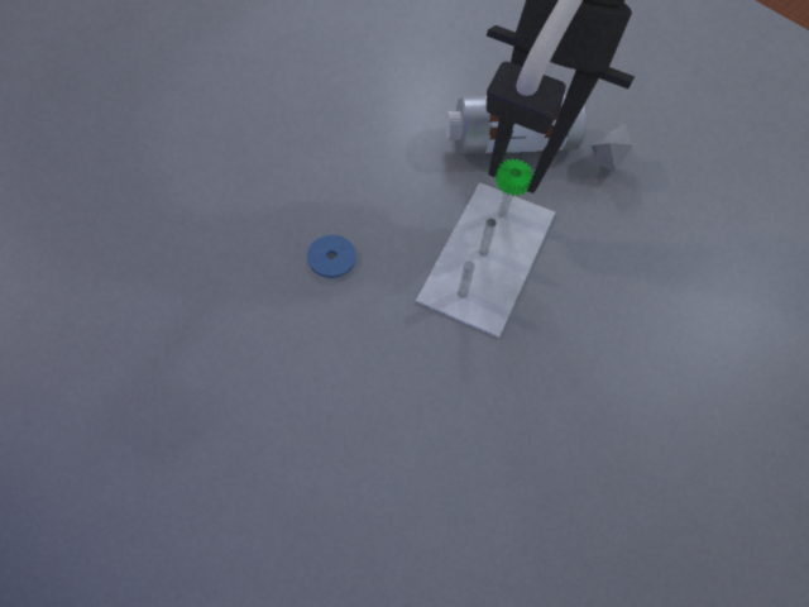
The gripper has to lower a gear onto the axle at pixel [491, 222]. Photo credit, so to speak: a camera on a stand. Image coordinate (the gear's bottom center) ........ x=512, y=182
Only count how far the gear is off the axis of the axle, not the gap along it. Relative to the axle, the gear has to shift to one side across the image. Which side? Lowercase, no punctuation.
left

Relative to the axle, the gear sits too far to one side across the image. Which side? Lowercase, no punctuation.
right

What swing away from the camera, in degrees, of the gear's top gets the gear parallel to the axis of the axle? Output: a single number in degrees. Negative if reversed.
0.5

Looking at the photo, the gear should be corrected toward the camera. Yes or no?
Yes

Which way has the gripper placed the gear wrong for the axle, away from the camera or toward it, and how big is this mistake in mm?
Away from the camera, 42.1 mm.

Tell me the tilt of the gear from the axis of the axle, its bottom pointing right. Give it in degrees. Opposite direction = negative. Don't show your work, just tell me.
-2.2
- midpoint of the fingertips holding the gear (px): x=512, y=182
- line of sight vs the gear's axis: 40.9°
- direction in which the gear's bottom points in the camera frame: [-0.08, 0.47, 0.88]
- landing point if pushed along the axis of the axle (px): x=510, y=188
